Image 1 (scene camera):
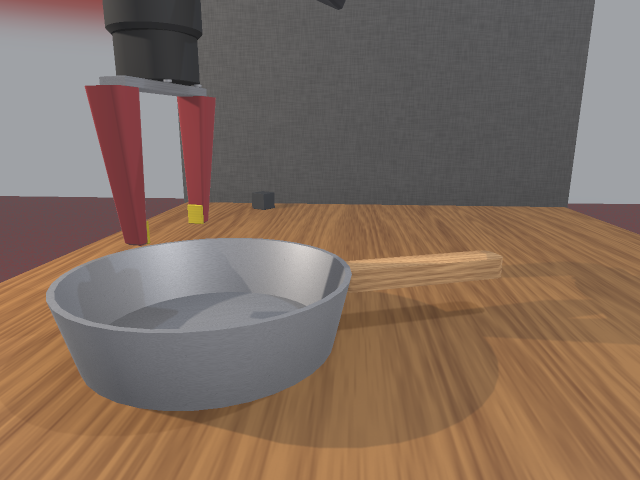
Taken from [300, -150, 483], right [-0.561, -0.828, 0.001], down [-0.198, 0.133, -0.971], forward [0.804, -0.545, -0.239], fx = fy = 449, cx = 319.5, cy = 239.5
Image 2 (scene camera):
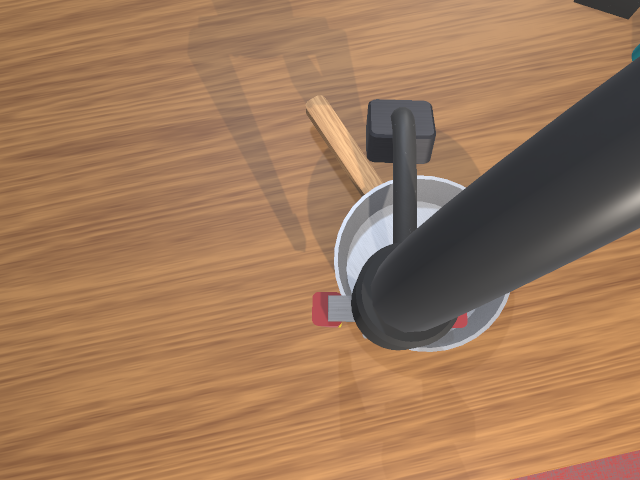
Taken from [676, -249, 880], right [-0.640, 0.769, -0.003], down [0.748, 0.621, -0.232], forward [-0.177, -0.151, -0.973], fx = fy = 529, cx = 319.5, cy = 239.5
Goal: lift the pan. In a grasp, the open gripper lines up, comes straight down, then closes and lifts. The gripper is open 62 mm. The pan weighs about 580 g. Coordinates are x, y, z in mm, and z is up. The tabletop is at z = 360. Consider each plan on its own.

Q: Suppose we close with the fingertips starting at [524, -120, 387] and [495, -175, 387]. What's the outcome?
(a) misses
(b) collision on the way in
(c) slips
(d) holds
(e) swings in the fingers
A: b

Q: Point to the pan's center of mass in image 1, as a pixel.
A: [225, 315]

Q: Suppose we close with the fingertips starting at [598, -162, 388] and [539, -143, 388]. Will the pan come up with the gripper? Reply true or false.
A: false
